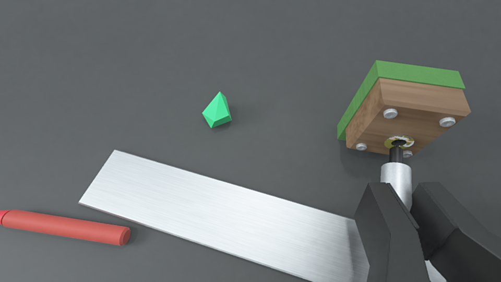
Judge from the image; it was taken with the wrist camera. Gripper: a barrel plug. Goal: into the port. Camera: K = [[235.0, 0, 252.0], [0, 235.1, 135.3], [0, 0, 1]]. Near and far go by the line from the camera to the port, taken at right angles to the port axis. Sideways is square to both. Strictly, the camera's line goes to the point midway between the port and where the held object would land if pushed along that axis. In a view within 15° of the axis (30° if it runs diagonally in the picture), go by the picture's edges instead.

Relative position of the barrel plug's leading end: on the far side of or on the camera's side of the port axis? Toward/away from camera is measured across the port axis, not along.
far side

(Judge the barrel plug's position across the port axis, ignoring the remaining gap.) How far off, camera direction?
2 mm too far from the camera.

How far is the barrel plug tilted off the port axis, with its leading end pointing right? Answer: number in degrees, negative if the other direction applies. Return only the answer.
8

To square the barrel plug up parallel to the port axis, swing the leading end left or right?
left
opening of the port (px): (398, 142)
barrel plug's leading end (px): (396, 148)
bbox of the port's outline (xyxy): [391, 139, 406, 146]
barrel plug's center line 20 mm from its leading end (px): (395, 187)
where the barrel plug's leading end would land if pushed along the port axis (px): (395, 145)
